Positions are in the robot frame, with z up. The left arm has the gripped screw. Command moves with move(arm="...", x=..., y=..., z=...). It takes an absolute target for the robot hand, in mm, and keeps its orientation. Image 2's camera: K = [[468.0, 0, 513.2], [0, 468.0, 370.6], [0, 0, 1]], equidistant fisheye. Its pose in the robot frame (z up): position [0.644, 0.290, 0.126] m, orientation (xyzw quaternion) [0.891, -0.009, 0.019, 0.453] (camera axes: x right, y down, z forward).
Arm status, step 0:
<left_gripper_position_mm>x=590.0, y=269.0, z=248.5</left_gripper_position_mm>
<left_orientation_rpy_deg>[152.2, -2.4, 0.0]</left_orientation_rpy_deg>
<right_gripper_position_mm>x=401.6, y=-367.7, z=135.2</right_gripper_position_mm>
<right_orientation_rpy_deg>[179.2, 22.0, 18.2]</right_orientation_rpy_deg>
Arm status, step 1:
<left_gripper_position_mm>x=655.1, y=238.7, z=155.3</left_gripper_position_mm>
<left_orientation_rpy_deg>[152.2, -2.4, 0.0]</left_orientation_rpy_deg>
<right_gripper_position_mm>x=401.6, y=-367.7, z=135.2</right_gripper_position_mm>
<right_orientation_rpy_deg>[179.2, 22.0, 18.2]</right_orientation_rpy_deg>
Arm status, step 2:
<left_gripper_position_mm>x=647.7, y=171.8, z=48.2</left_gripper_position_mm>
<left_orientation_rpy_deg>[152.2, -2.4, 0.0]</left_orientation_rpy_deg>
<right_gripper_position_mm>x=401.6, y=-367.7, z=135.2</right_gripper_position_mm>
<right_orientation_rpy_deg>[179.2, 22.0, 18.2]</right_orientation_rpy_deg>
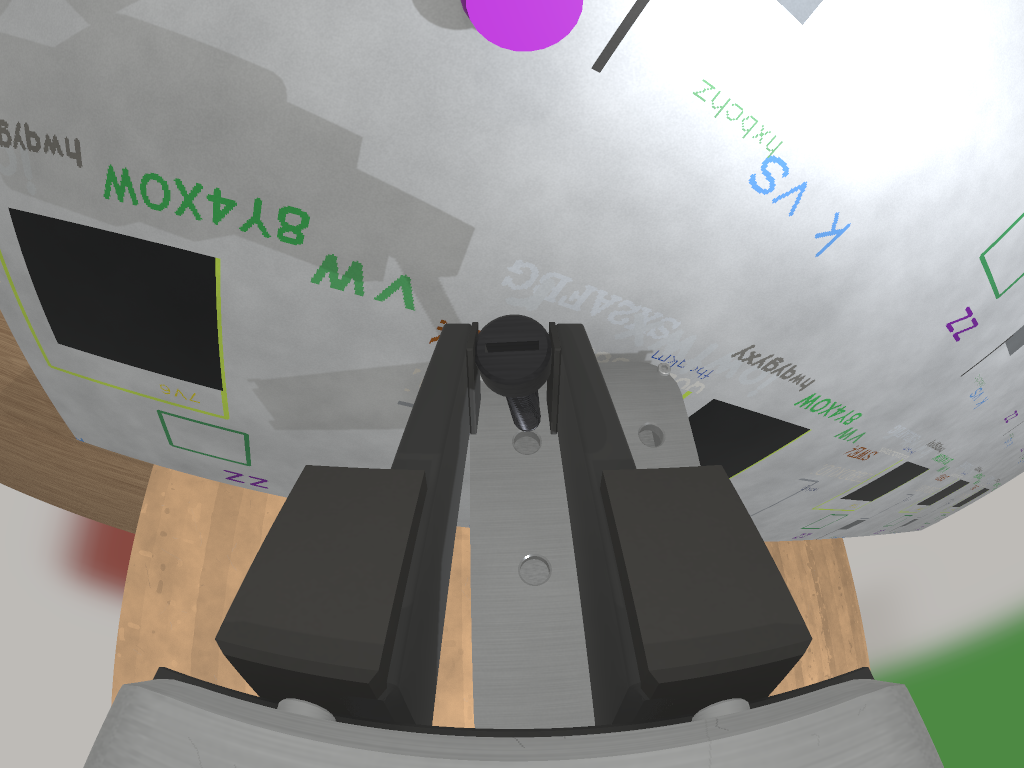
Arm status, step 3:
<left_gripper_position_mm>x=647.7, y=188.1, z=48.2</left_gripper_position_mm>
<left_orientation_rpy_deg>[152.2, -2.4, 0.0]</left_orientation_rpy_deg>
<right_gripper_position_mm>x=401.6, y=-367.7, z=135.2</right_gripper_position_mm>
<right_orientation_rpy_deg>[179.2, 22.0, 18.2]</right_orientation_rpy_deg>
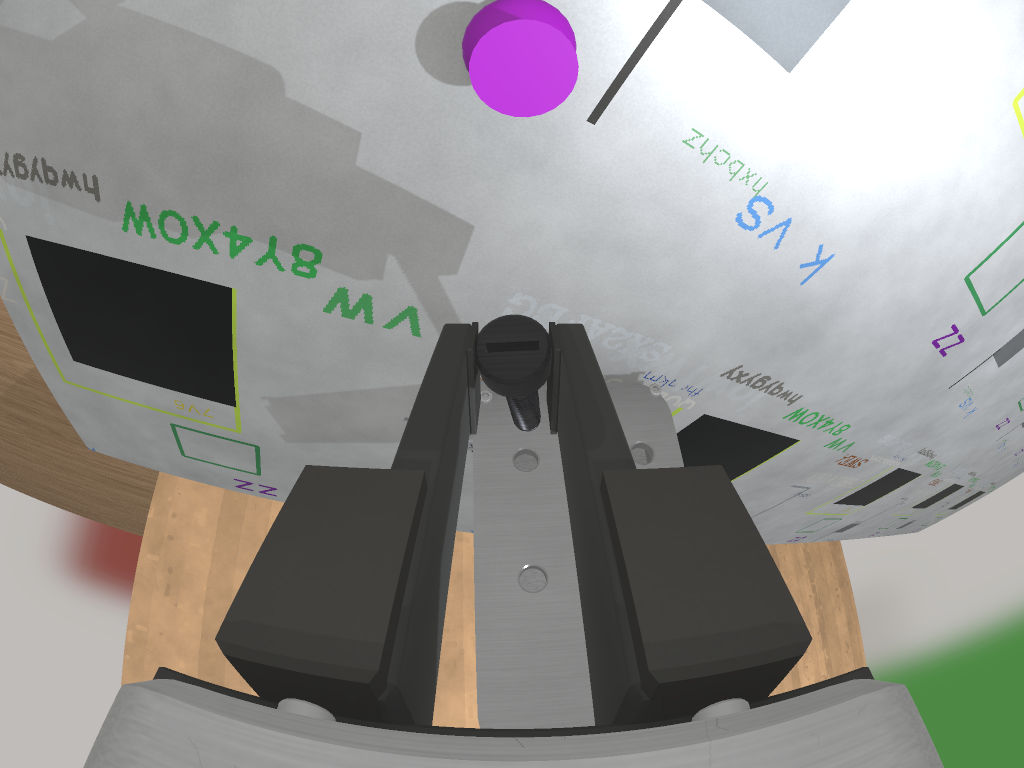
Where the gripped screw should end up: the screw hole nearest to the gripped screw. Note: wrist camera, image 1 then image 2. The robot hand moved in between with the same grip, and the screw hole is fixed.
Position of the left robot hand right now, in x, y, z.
x=647.7, y=188.1, z=48.2

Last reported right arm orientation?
[179.2, 22.0, 18.2]
